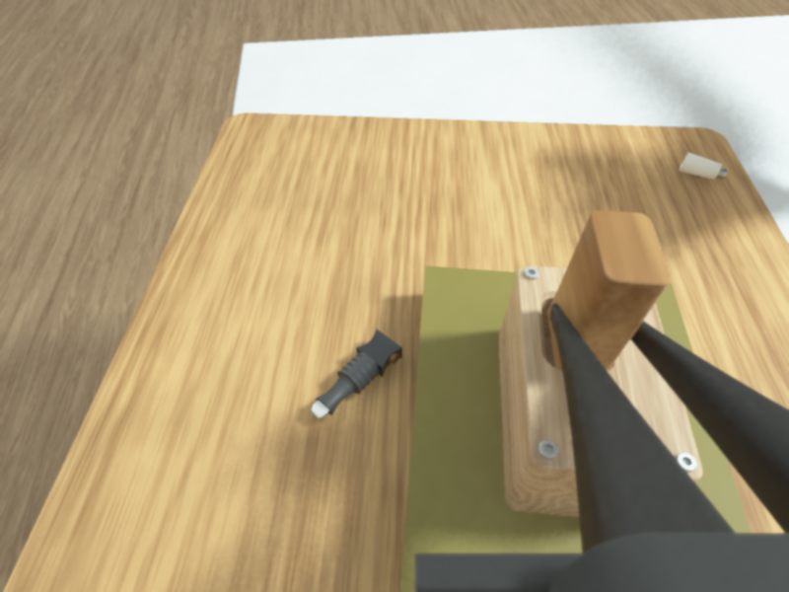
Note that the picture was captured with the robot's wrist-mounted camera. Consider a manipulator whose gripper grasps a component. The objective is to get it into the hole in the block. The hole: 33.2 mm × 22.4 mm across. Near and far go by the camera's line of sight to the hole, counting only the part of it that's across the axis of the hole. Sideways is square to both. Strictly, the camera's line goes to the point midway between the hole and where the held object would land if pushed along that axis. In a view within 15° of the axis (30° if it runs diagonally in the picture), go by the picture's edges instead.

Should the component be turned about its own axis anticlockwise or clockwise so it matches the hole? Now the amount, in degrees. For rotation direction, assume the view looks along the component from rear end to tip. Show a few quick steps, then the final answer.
Across its tip, its midline runs from [552, 338] to [600, 341]
Matched to the hole, that would run from [552, 338] to [601, 342]
So it's rolled about 1° anticlockwise
Answer: Clockwise, 1°
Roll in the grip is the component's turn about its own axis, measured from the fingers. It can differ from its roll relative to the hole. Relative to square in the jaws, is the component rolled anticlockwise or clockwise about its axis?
Clockwise
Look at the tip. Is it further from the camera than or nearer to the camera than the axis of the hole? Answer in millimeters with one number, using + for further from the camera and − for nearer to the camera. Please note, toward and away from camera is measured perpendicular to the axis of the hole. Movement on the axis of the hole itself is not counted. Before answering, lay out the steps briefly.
Tip at [576, 340], hole at [574, 329]
Gap along the axis ≈ 0.3 mm
Pushed straight in, it lands at [576, 340]
Its miss has a component of 9.4 px nearer to the camera
Scale that way ≈ 2.06 px/mm
Offset = 9.4 / 2.06 = 4.6 mm
Answer: -4.6
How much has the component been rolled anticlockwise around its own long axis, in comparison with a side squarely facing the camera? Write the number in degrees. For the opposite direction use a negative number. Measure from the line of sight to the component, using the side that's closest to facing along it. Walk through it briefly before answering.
Across its tip, its midline runs from [552, 338] to [600, 341]
Square to the camera, that would run from [553, 328] to [599, 352]
So it's rolled about 30° anticlockwise
Answer: +30
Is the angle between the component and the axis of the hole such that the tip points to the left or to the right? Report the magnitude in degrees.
Left, 1°
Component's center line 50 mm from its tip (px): [627, 247]
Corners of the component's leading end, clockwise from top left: [547, 307], [594, 311], [608, 375], [557, 372]
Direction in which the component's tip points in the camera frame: [-0.02, 0.62, 0.78]
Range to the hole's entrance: 20.6 cm
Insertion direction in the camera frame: [0.00, 0.62, 0.78]
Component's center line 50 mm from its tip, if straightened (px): [623, 247]
